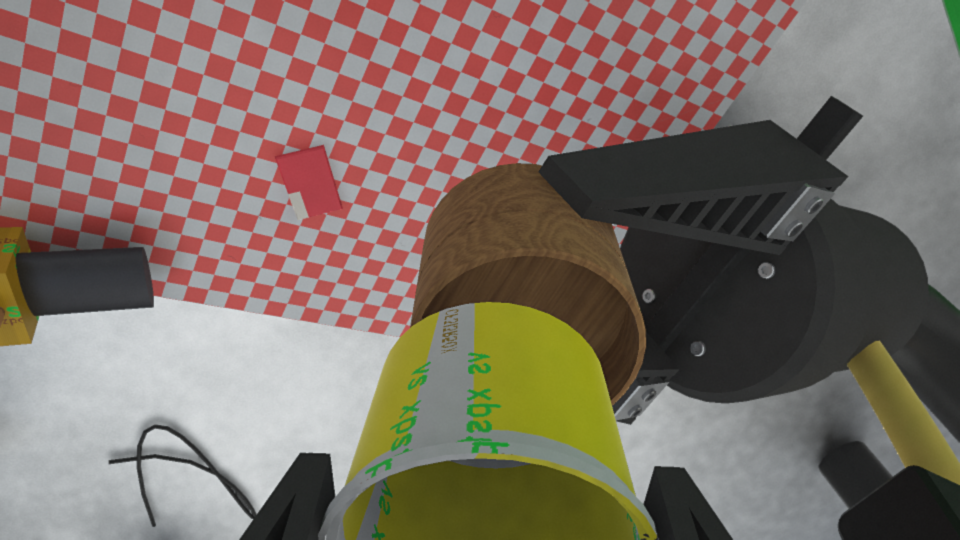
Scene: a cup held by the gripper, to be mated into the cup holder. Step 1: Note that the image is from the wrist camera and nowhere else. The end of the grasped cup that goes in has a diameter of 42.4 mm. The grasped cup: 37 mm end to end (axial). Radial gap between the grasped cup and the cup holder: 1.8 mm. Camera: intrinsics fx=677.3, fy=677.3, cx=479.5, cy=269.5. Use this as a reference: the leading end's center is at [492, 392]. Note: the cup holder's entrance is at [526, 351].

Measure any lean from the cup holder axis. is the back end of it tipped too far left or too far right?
left
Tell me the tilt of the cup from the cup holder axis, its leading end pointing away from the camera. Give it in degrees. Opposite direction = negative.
-1
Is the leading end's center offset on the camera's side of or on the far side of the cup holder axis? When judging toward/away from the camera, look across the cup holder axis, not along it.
camera's side
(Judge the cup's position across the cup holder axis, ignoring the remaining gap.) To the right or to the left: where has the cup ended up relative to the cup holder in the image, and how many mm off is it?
To the left, 7.1 mm
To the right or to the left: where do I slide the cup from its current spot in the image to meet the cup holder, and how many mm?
To the right, 7.1 mm
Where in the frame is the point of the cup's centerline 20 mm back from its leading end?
[490, 477]
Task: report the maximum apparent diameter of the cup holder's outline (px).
224
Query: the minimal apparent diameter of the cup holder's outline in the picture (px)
175
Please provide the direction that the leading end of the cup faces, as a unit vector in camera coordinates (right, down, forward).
[0.03, -0.55, 0.84]
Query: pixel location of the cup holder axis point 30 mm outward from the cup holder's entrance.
[535, 464]
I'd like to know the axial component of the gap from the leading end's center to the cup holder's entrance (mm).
12.6
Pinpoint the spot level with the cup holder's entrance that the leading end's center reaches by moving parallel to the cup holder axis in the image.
[491, 350]
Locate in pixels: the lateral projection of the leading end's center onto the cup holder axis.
[529, 393]
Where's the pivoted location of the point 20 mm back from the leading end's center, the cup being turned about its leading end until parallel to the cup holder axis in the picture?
[493, 475]
